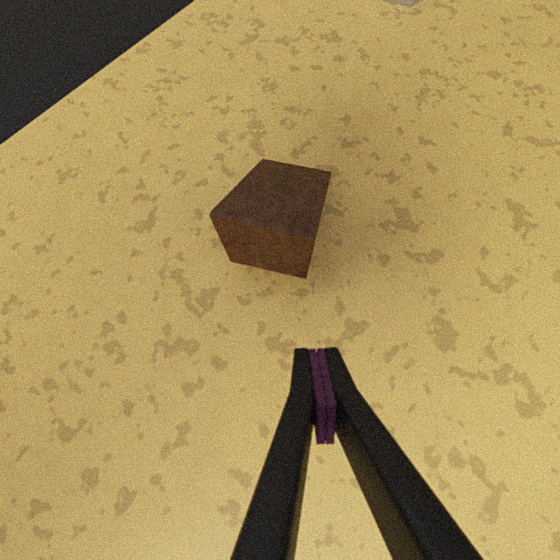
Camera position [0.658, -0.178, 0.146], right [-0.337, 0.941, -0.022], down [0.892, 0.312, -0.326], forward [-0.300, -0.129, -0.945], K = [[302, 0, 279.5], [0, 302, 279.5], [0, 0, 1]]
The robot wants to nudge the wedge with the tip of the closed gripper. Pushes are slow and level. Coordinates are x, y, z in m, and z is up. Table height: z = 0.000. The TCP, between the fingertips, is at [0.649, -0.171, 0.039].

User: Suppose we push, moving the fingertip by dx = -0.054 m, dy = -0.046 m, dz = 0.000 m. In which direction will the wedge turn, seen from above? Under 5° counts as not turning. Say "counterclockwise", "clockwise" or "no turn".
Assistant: clockwise
